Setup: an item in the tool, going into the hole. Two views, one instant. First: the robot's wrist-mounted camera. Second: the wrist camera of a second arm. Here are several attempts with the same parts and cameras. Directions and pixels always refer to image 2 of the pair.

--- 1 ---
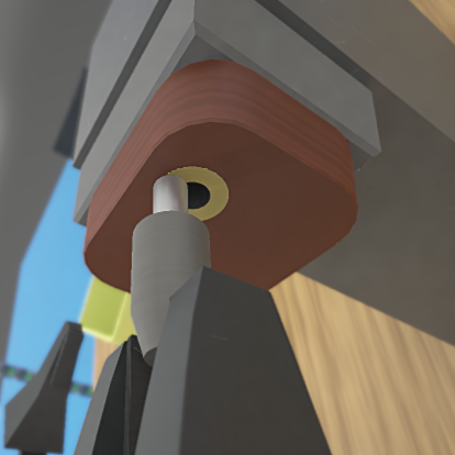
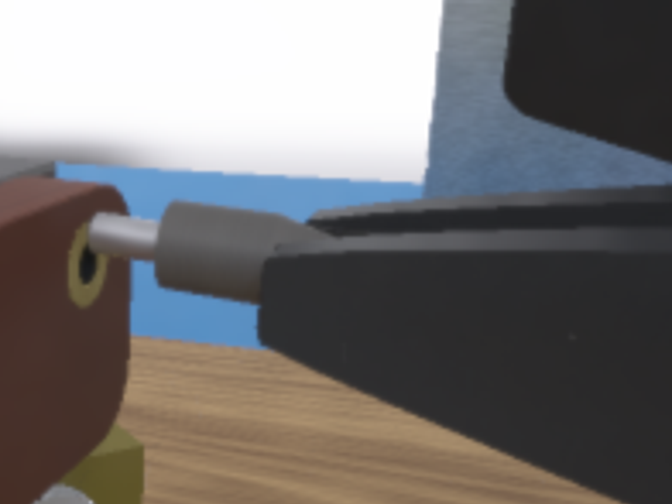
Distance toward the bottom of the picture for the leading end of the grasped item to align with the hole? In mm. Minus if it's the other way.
+4.3
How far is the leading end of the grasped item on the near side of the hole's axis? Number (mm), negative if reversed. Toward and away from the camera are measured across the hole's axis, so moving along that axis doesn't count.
+1.0
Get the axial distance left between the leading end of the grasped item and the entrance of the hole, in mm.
0.3 mm

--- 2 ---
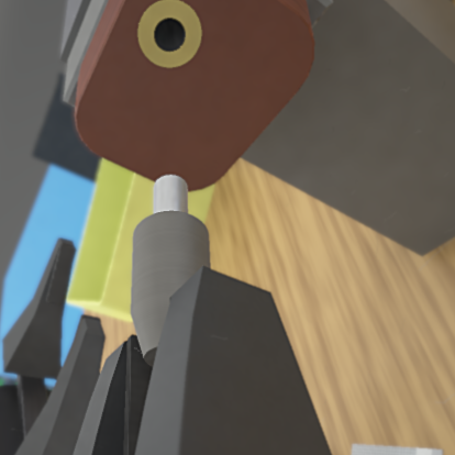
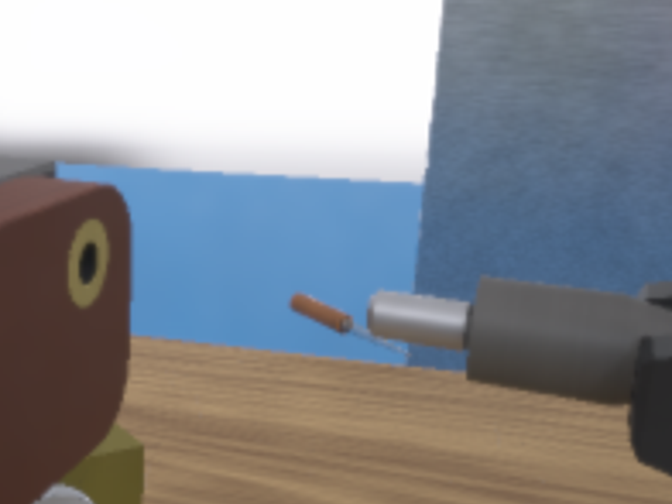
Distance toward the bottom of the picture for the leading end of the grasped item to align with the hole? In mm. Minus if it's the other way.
-0.9
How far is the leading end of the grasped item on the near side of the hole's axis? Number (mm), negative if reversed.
+0.9
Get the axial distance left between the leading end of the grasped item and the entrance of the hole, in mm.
36.7 mm
